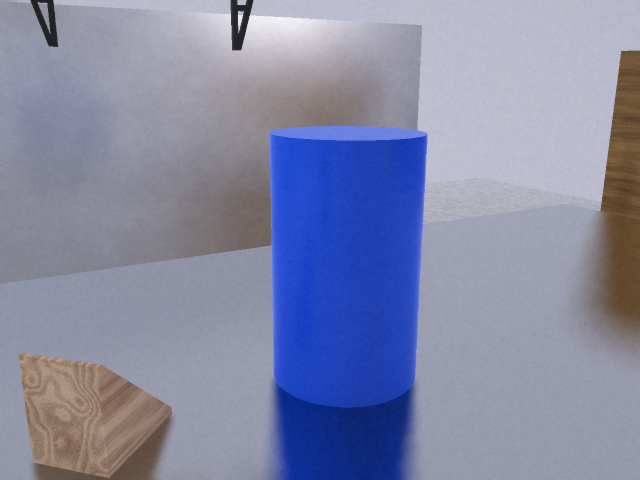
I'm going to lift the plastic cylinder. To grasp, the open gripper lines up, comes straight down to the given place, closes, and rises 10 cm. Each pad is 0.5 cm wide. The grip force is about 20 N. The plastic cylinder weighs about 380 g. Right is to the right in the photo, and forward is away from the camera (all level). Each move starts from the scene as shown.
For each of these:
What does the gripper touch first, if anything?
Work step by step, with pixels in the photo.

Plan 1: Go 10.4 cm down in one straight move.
Path of the gripper's tip: (149, 48) to (160, 219)
Height above the table: 15.4 cm to 4.9 cm
Nothing is in the way.
Answer: Nothing

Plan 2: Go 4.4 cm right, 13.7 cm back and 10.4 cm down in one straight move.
Path of the gripper's tip: (149, 48) to (183, 295)
Height above the table: 15.4 cm to 4.9 cm
After 13.0 cm, a finger hits the plastic cylinder at (305, 127).
Answer: The plastic cylinder

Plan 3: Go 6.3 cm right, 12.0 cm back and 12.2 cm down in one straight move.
Path of the gripper's tip: (149, 48) to (236, 320)
Height above the table: 15.4 cm to 3.2 cm
After 13.9 cm, a finger hits the plastic cylinder at (321, 126).
Answer: The plastic cylinder
